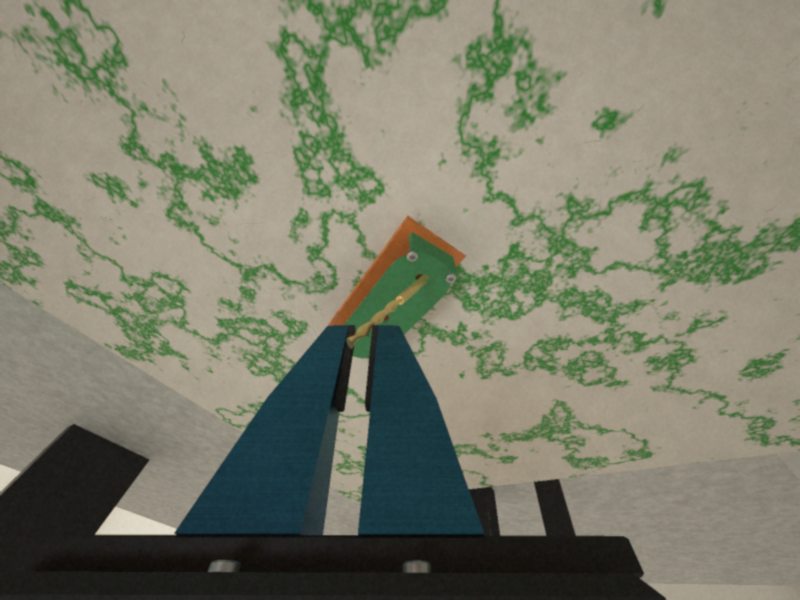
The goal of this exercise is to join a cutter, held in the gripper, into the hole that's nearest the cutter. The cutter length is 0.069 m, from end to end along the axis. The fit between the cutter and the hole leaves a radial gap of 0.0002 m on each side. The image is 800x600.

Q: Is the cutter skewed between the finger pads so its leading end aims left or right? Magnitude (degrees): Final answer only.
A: Right, 27 degrees
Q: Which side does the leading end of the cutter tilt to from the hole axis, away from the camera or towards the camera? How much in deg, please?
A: Away, 19 degrees
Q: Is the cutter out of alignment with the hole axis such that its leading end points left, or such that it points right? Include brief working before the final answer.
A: Leading end at (425, 278)
50 mm back along its center line: (377, 319)
If it were straight, that would be at (433, 353)
The difference has a component of 51.5 px left
At about 2.46 px/mm, that's 51.5 / 2.46 = 20.9 mm
Its back end leans asin(20.9 / 50) = 25° that way, so its leading end points right
Final answer: Right
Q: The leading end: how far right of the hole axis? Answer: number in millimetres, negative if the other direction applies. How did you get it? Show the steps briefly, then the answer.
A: Leading end at (425, 278), hole at (419, 277)
Gap along the axis ≈ 1.0 mm
Pushed straight in, it lands at (425, 276)
Its miss has a component of 5.4 px right
Scale that way ≈ 1.86 px/mm
Offset = 5.4 / 1.86 = 2.9 mm
Final answer: 2.9
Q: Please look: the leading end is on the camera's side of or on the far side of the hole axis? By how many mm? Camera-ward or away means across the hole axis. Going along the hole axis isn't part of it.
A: 0.0 mm
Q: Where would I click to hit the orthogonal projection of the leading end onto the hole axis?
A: (420, 278)
